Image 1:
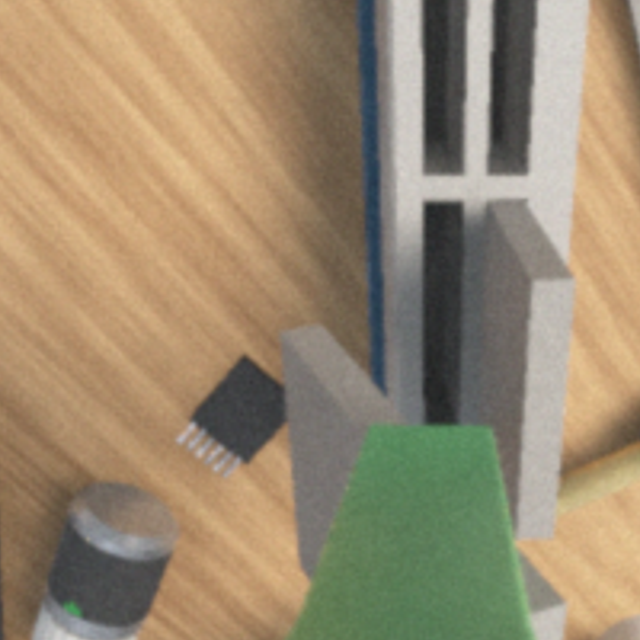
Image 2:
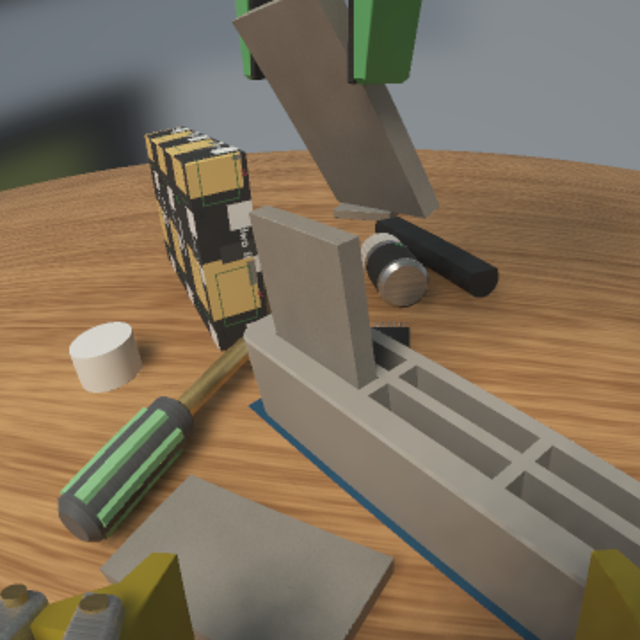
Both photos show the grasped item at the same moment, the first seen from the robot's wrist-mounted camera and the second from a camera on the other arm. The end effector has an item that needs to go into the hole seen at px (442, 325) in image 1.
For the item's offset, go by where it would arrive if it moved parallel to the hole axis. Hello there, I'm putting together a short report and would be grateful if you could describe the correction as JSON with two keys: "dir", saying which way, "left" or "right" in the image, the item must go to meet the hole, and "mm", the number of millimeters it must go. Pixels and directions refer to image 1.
{"dir": "right", "mm": 25.8}
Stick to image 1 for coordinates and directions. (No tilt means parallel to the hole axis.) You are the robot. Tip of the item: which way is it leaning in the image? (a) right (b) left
b
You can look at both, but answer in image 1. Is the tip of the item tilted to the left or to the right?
The tip is tilted to the left.
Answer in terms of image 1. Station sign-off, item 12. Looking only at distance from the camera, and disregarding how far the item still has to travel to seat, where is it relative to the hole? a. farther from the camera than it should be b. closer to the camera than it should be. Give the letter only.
a
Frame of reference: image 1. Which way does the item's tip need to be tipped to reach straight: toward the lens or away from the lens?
Away from the lens, by 8°.
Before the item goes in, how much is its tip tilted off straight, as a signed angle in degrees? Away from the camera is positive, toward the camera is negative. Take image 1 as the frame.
-8°
